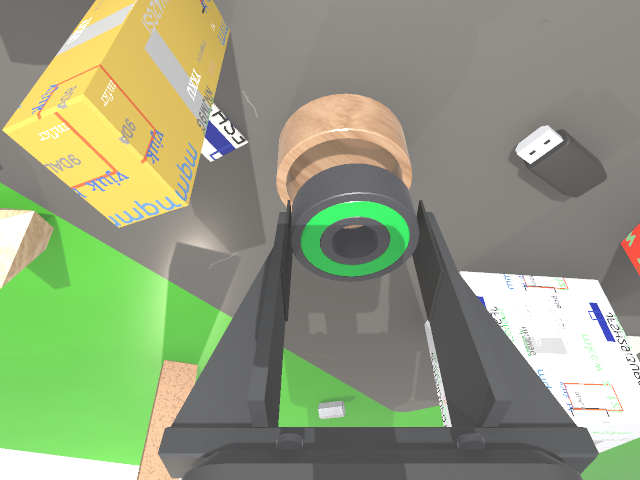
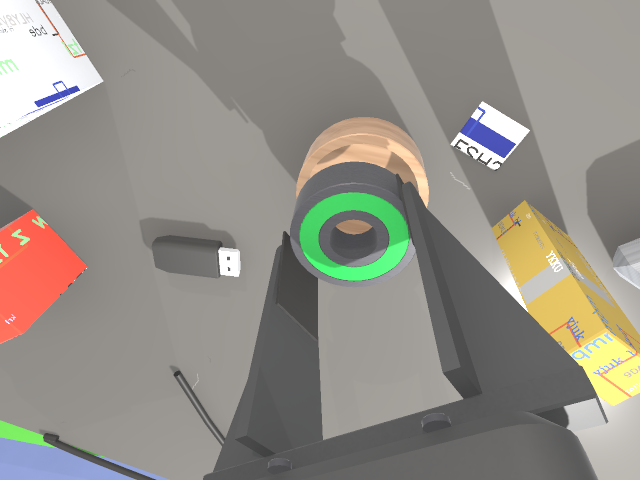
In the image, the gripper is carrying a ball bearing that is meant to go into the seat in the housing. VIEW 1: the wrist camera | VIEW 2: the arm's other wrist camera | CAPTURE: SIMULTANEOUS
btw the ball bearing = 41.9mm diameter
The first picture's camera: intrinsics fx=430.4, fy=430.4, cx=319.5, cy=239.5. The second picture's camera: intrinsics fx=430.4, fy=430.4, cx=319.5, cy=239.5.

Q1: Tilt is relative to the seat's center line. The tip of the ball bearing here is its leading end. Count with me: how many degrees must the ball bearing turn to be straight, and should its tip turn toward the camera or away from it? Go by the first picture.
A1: 5 degrees, toward the camera.
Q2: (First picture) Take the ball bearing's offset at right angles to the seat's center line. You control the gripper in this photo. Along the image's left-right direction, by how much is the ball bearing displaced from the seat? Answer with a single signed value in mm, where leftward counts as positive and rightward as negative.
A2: -2 mm
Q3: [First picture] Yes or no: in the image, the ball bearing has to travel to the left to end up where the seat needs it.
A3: Yes
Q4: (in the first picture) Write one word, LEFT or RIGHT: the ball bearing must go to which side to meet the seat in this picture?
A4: LEFT
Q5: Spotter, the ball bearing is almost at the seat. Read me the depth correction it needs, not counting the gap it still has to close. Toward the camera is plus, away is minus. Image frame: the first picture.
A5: +1 mm
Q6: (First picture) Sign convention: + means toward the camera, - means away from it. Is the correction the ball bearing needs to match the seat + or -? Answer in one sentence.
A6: The correction is +.
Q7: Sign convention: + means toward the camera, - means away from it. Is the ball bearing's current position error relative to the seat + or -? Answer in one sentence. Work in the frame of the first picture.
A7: The error is -.
